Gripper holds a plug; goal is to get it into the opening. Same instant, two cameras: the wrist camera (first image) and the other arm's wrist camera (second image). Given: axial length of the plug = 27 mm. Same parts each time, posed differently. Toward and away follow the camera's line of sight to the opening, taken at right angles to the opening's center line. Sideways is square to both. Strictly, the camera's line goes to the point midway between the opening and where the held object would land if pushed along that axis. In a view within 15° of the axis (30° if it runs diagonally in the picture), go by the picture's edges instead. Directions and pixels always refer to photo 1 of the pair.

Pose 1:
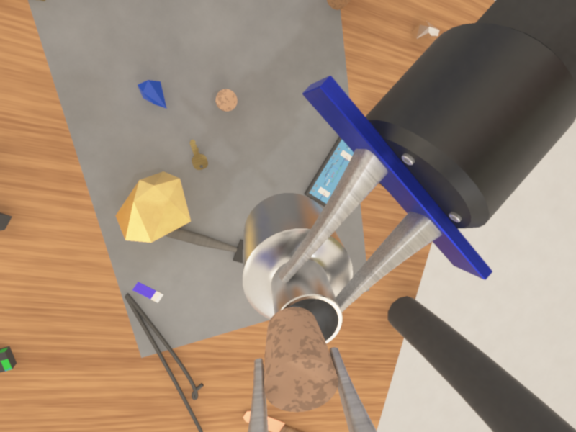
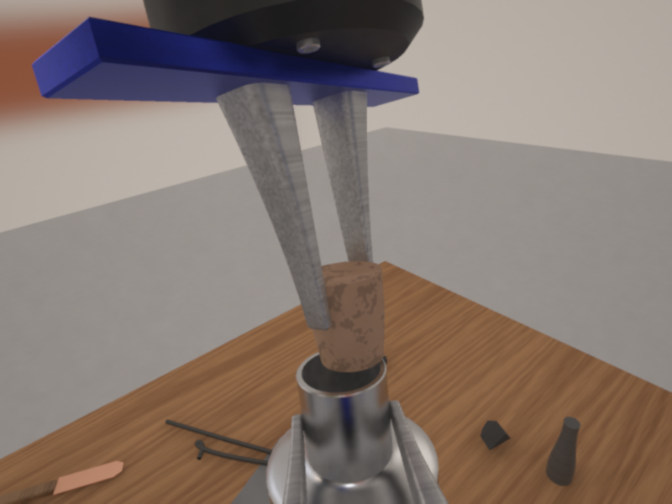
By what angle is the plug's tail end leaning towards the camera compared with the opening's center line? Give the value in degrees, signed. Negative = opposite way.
-2.3

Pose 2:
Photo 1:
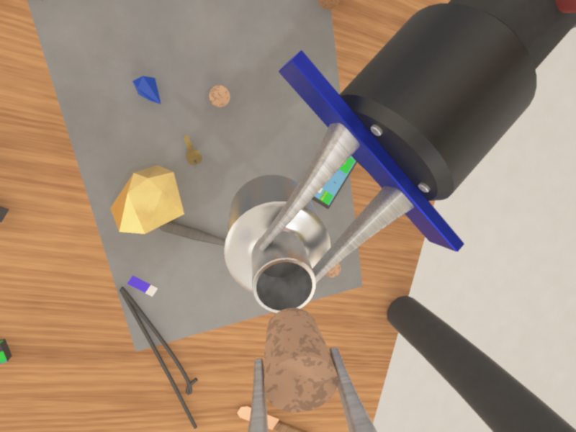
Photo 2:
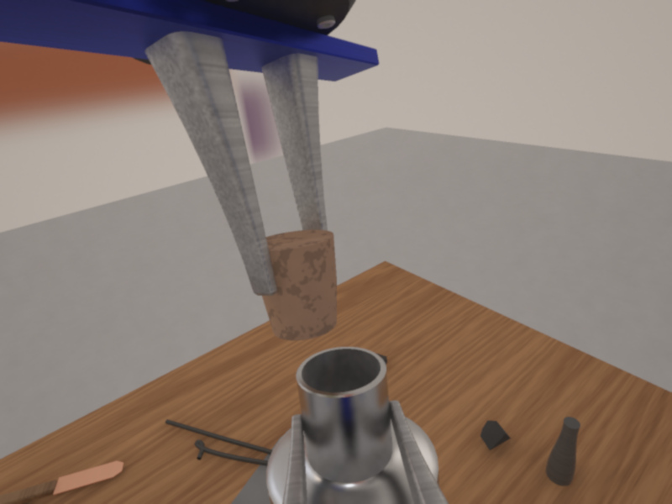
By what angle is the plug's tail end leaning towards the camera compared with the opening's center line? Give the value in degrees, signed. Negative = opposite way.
-1.1
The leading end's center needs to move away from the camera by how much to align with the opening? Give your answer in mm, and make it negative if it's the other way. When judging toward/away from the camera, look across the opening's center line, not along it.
-11.1

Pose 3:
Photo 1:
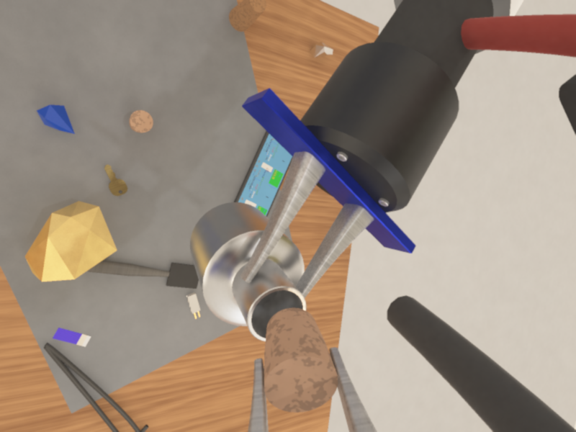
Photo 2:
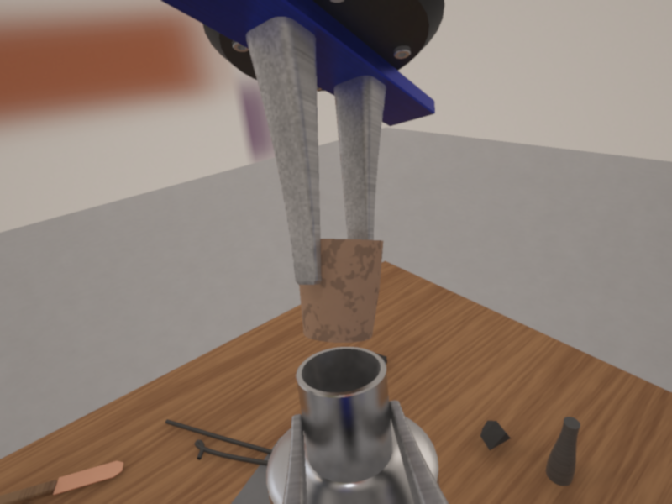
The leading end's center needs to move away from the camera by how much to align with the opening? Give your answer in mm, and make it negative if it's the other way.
0.8

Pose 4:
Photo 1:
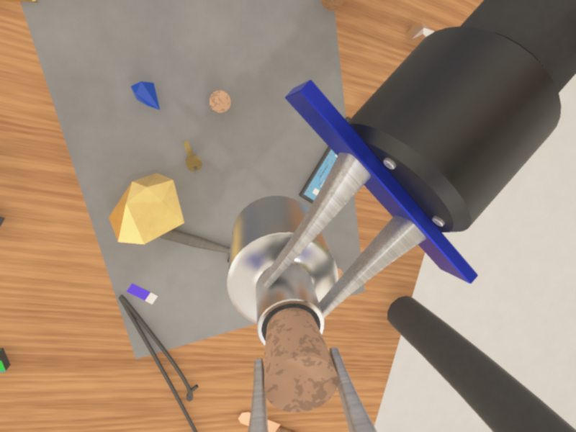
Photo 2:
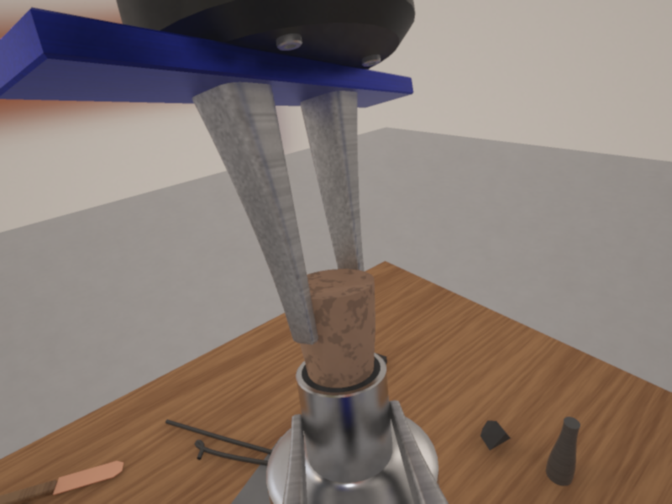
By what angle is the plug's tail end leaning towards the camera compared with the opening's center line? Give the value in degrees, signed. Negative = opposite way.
0.0
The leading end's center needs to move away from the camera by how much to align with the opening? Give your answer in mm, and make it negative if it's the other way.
0.0

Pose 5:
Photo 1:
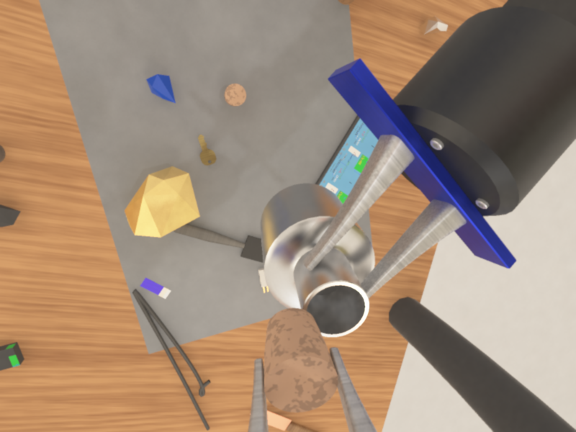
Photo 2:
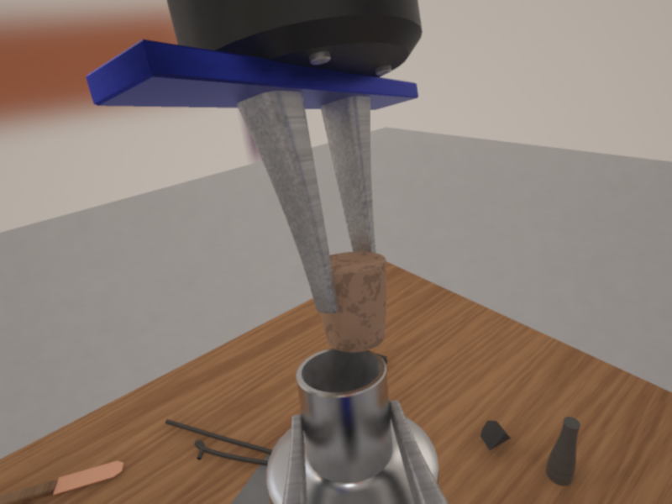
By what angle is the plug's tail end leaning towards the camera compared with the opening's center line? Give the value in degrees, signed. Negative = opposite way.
0.0
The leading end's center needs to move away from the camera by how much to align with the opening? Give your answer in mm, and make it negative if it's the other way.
-2.5
